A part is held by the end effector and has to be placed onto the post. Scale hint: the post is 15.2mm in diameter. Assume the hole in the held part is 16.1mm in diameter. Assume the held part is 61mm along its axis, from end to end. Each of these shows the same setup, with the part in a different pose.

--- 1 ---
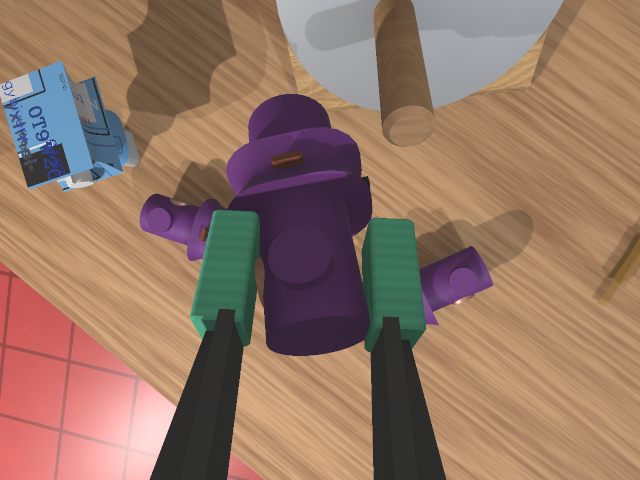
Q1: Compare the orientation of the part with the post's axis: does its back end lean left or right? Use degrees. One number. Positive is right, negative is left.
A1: 10
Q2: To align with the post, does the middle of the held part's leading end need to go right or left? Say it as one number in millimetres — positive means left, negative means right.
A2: -33.8
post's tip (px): (409, 131)

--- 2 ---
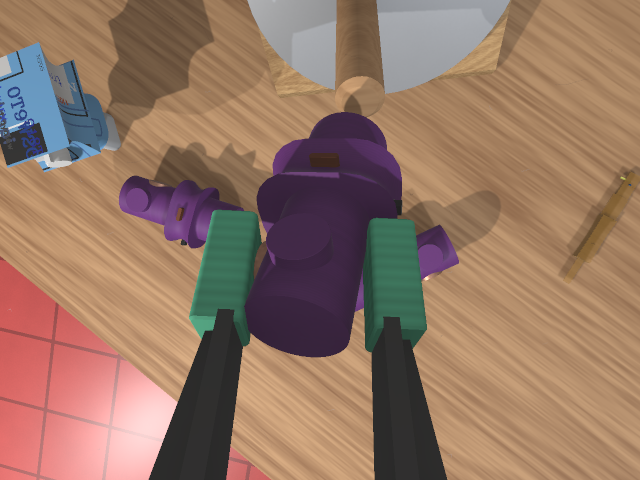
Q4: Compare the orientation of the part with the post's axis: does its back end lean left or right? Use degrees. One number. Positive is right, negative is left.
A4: -9
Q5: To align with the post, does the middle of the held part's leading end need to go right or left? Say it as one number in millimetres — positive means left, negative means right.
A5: -3.9
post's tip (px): (360, 102)

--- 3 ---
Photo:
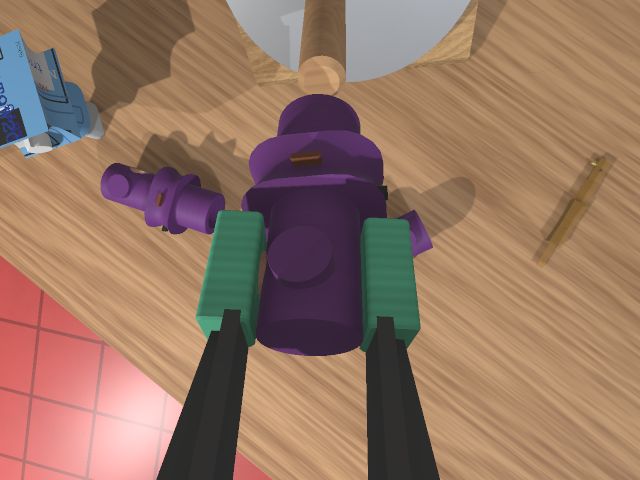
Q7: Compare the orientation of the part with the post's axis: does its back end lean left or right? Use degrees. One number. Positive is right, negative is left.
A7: 0
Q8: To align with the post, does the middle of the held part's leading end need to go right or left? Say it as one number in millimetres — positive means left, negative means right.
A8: 0.0
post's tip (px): (321, 82)

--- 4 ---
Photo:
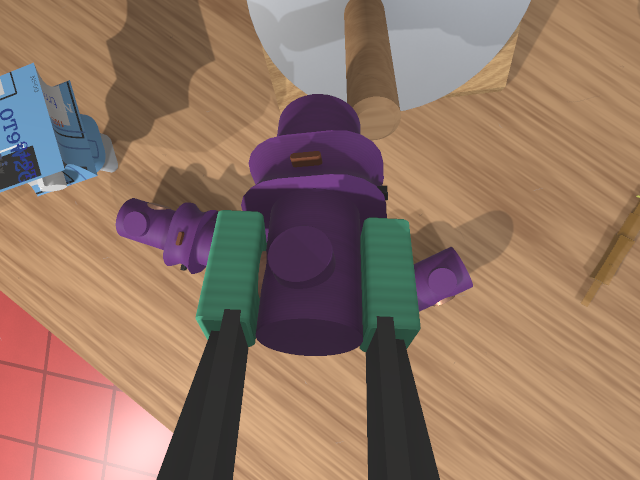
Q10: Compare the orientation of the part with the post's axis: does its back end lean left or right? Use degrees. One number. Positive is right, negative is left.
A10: -1
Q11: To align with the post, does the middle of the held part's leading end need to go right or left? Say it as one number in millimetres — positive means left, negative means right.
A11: -15.5
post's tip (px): (374, 124)

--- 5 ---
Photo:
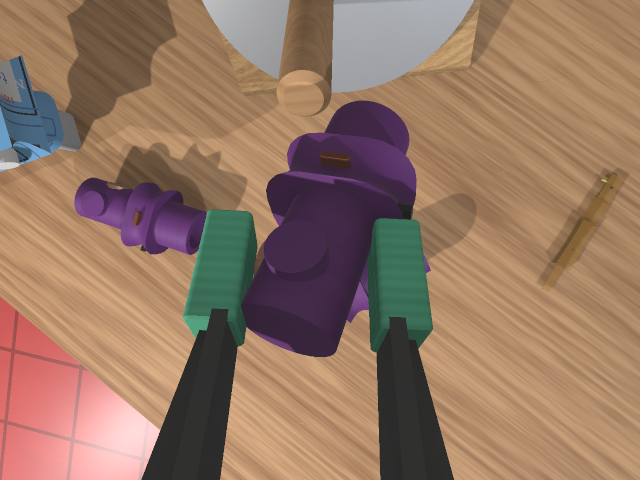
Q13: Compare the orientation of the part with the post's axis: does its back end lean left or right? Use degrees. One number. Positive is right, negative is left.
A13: -18
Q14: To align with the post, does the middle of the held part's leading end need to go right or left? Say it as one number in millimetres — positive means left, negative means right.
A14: 18.2
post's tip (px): (303, 99)

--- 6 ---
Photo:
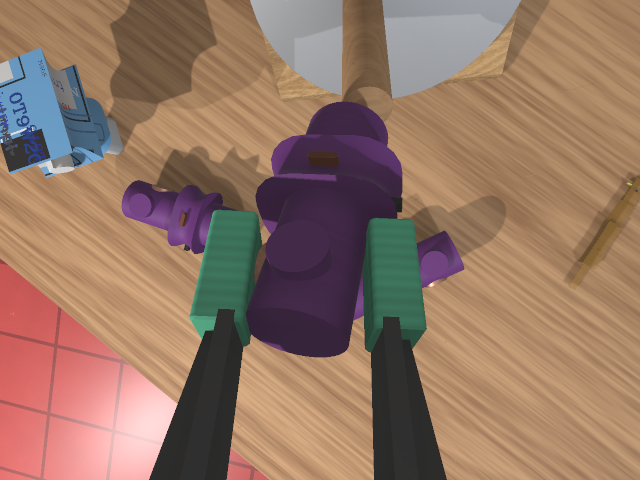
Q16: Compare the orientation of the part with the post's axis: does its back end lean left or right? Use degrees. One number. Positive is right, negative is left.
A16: -10
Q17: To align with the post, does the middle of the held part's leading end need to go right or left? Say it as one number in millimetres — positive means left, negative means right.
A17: -5.9
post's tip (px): (367, 112)

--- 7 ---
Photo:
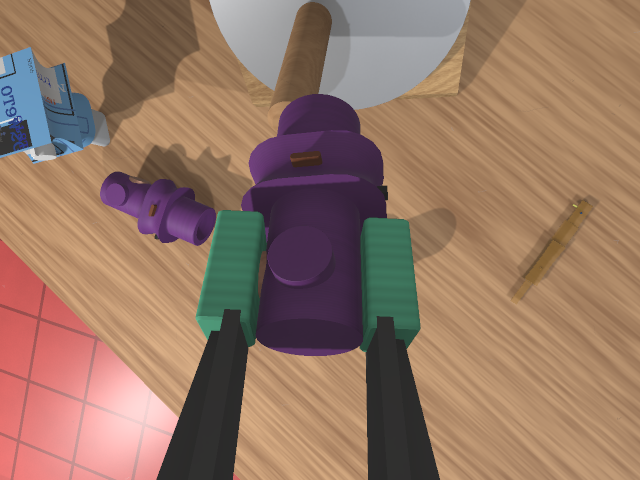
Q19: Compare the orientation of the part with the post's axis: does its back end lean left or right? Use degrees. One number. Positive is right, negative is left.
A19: 5
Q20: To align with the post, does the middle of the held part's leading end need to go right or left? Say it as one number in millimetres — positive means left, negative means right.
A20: 9.2
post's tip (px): (289, 124)

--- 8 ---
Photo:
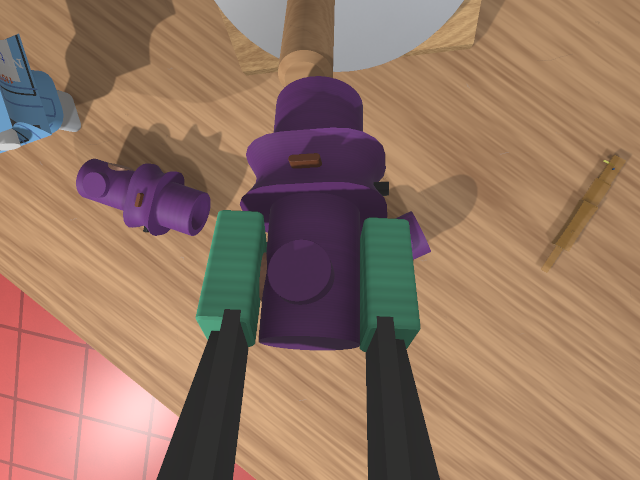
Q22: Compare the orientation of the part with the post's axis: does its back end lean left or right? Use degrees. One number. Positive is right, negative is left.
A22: 0
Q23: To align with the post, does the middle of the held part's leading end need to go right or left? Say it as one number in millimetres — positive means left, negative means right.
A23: 4.4
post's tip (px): (305, 79)
